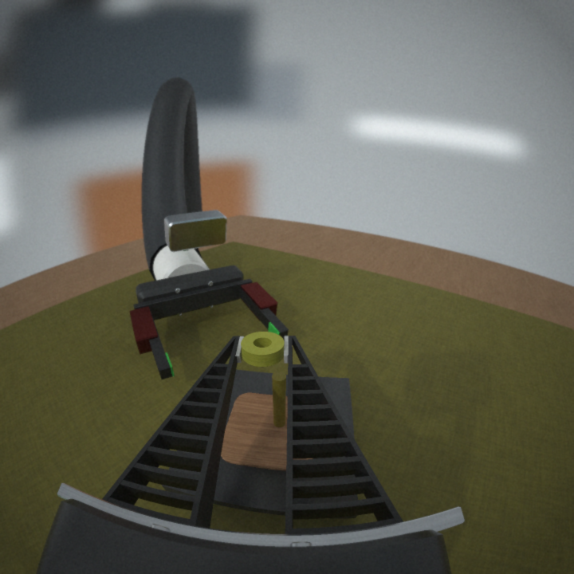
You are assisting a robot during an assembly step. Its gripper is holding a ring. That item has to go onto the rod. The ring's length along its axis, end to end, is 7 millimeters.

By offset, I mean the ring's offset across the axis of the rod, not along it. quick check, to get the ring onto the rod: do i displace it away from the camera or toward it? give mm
toward the camera, 2.1 mm
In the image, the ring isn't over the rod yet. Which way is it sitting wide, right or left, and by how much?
Left, 8.0 mm
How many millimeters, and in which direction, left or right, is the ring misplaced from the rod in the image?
8.0 mm, left
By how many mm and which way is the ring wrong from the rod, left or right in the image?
8.0 mm left
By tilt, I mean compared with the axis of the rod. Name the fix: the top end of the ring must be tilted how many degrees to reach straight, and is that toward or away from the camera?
3 degrees toward the camera
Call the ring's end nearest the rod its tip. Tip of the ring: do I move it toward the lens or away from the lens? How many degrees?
Away from the lens, 3°
